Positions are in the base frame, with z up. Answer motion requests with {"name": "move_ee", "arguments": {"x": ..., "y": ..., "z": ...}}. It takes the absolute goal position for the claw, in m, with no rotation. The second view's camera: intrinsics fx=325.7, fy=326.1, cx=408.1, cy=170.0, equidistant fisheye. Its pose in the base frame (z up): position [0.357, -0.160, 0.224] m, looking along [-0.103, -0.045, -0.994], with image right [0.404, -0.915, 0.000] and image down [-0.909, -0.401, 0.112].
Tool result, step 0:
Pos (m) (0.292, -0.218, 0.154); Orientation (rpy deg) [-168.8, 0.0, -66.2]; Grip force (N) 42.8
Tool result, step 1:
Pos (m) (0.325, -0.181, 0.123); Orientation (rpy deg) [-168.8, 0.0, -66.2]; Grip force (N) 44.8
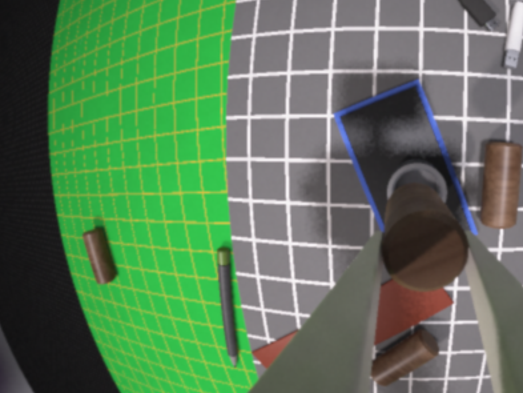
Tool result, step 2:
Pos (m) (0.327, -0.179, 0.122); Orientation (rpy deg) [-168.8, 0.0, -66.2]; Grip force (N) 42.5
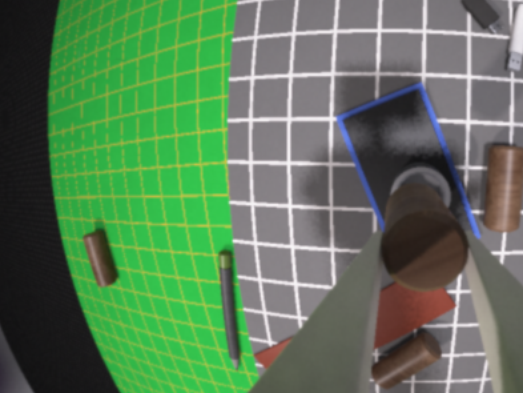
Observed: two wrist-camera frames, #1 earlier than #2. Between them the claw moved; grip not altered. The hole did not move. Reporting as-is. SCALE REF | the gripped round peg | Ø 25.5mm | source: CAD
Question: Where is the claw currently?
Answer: (0.327, -0.179, 0.122)
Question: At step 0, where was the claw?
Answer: (0.292, -0.218, 0.154)
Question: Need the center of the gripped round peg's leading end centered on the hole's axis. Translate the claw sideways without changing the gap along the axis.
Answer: {"name": "move_ee", "arguments": {"x": 0.327, "y": -0.184, "z": 0.122}}
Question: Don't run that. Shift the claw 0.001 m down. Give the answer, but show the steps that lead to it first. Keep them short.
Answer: Now at (0.327, -0.179, 0.122)
Move by (0.000, 0.000, -0.001)
x: 0.327 + 0.000 = 0.327
y: -0.179 + 0.000 = -0.179
z: 0.122 - 0.001 = 0.121
Answer: {"name": "move_ee", "arguments": {"x": 0.327, "y": -0.179, "z": 0.121}}
